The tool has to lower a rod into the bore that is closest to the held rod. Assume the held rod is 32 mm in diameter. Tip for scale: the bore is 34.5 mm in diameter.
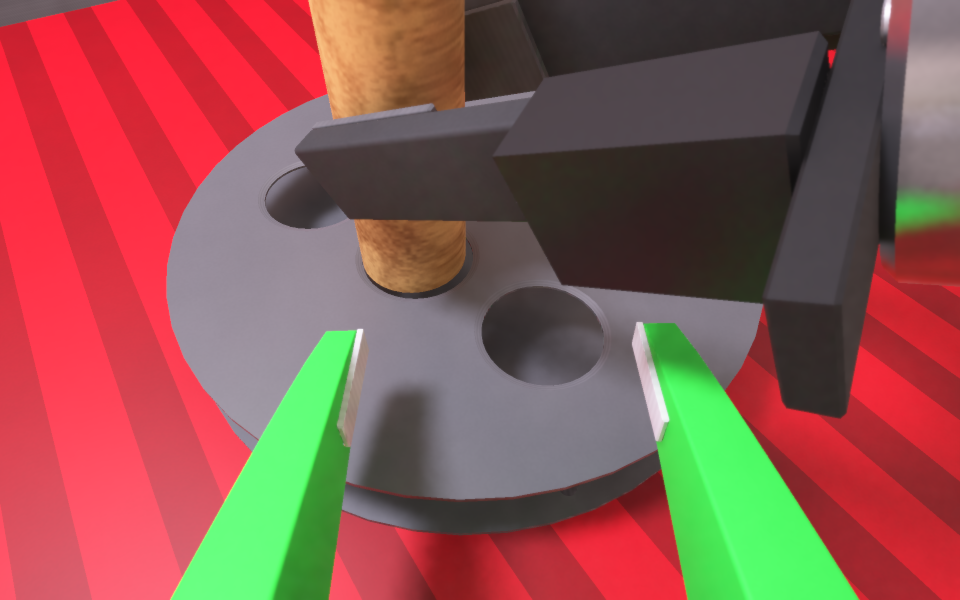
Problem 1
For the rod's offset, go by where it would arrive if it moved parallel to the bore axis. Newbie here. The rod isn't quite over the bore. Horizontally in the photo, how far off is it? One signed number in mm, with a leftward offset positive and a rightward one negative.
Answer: +1.1 mm
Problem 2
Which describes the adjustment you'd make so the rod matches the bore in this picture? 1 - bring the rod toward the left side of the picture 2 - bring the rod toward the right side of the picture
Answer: 2
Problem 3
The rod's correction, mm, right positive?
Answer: 1.1 mm
